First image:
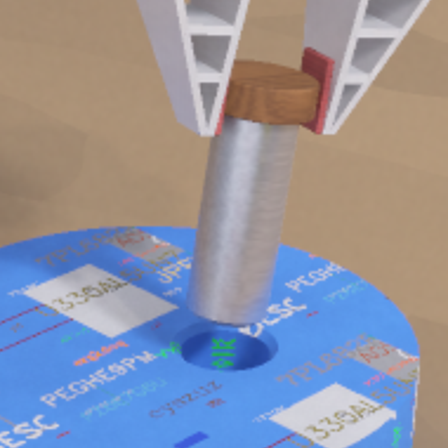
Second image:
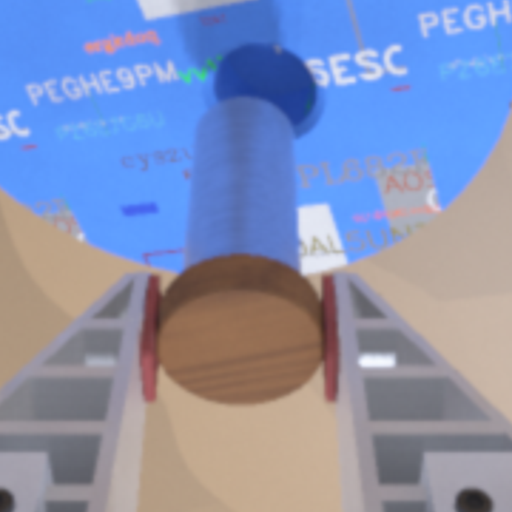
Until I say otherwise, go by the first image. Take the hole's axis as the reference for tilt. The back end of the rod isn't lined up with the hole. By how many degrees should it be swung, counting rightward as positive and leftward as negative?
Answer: -6°

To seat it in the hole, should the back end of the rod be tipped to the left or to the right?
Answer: left

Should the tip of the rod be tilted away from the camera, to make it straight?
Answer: Yes

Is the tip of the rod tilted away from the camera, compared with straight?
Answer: No

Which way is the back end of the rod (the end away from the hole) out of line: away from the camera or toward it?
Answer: Away from the camera

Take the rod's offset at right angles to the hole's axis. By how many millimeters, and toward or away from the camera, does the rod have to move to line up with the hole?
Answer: 4 mm away from the camera.
